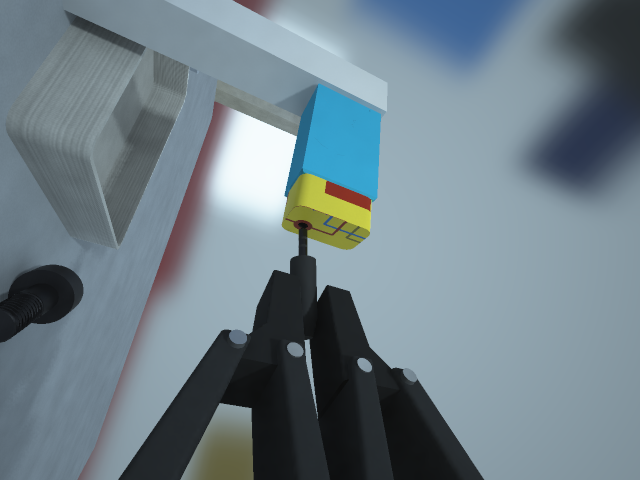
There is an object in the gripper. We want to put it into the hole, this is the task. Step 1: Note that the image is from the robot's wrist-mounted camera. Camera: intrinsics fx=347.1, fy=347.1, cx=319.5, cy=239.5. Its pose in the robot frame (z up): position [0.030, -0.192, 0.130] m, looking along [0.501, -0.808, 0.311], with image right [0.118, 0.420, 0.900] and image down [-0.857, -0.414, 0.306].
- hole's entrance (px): [302, 225]
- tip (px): [303, 229]
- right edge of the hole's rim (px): [307, 226]
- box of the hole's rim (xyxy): [297, 222, 307, 228]
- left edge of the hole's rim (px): [297, 224]
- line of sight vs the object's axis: 61 degrees
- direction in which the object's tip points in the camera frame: [-0.03, -0.89, 0.46]
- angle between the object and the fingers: 31 degrees
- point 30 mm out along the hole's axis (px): [291, 293]
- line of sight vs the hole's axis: 58 degrees
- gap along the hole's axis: 1.8 mm
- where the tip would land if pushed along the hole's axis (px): [303, 225]

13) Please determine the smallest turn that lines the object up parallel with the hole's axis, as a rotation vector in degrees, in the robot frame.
[0, -9, 1]

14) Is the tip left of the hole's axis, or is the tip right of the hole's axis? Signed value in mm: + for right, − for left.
0.3

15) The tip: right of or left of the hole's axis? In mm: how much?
right, 0.3 mm

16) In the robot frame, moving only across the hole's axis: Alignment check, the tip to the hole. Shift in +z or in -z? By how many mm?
-z, 0.3 mm

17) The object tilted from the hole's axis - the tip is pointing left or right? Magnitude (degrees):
left, 9 degrees

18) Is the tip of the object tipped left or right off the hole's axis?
left
